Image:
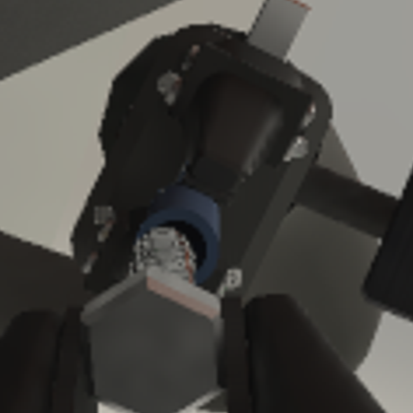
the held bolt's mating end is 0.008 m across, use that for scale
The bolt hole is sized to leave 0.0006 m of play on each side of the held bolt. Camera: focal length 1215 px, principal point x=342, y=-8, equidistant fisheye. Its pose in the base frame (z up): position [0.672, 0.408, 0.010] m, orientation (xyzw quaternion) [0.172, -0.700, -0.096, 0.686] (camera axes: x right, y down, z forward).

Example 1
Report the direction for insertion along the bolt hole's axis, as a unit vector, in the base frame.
[-0.99, -0.01, -0.11]
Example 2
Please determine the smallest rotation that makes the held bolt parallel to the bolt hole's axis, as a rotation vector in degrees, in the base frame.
[0, 2, 0]
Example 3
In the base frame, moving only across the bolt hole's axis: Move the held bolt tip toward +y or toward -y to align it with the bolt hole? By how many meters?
+y, 0.0028 m
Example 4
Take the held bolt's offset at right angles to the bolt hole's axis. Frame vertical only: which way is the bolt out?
Toward the top
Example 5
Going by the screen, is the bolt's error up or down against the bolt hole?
The error is up on the screen.
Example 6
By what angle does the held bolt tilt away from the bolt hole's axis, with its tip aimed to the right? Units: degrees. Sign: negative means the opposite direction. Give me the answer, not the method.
-2
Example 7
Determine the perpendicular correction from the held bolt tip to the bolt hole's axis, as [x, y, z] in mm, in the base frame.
[-0.3, 2.8, 2.0]
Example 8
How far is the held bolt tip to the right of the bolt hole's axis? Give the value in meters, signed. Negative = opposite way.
-0.0008
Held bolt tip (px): x=163, y=255
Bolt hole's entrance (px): x=176, y=249
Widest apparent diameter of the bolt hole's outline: 60 px
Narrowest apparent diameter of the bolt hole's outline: 59 px
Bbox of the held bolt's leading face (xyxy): [134, 227, 192, 284]
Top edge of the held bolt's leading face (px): x=162, y=227
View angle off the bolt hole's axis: 9°
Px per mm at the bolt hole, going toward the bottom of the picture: 6.4
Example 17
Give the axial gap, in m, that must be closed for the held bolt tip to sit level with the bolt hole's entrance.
Hard to tell when looking along the axis: probably 0.0180 to 0.0380 m. A side view would help.
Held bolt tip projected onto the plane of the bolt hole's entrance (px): x=171, y=227
